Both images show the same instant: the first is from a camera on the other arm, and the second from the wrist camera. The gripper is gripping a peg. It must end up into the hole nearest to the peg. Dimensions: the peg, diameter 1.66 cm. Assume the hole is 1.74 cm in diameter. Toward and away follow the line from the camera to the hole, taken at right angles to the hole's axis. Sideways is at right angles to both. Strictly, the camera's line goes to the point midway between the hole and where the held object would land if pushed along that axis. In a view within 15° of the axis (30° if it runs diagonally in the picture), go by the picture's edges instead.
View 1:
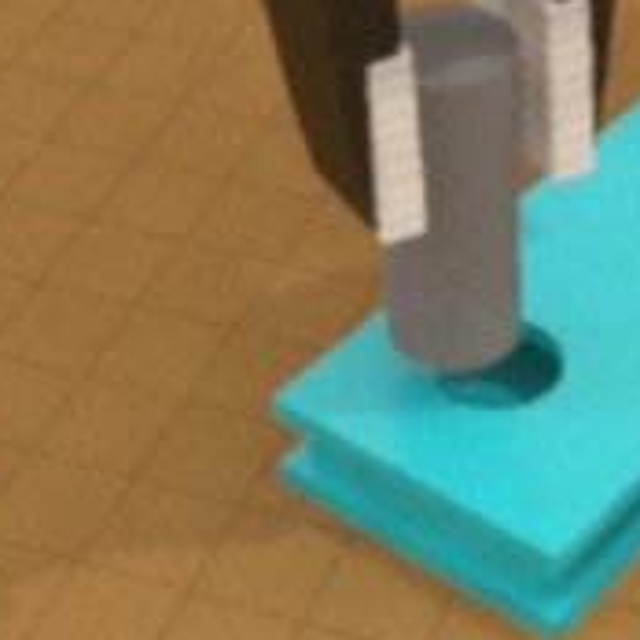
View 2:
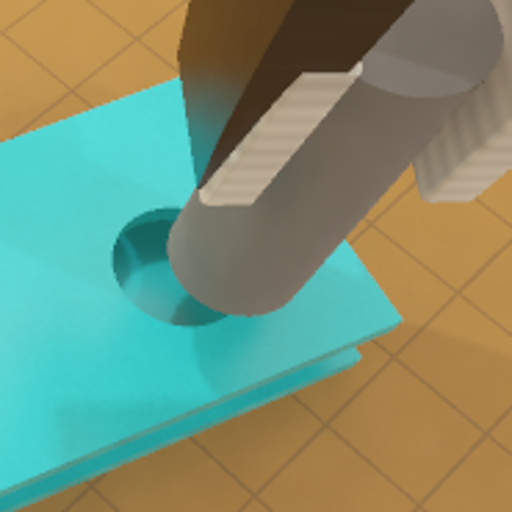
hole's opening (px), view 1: (495, 362)
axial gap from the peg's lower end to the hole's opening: 6.3 mm
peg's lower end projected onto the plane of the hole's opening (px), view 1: (455, 364)
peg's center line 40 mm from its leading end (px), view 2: (397, 32)
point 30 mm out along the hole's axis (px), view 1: (492, 170)
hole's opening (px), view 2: (180, 265)

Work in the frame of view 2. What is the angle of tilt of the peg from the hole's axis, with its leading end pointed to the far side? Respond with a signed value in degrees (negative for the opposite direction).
0
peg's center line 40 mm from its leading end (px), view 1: (445, 55)
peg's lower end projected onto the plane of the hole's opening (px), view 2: (218, 280)
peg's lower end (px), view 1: (454, 325)
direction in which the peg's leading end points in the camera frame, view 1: [0.00, 0.78, 0.62]
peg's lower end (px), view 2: (236, 255)

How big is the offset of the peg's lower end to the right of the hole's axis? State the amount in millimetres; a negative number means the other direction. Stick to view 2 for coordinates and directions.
4.9

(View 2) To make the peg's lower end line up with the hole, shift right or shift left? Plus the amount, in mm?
left, 4.9 mm

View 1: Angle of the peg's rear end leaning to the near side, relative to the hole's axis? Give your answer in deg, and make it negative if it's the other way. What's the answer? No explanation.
0

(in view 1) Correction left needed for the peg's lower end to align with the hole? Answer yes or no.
no

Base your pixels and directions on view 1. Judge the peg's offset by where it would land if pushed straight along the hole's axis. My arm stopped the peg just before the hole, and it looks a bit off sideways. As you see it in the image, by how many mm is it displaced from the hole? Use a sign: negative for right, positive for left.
+5.0 mm
